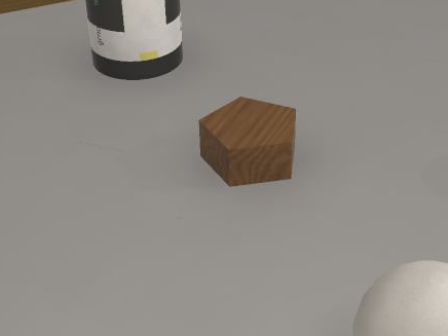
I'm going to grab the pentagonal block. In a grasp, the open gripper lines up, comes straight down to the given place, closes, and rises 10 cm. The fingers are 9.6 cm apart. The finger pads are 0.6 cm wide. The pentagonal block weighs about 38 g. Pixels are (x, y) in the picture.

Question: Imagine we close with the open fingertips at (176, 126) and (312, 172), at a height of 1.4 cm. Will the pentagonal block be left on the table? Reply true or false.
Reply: false
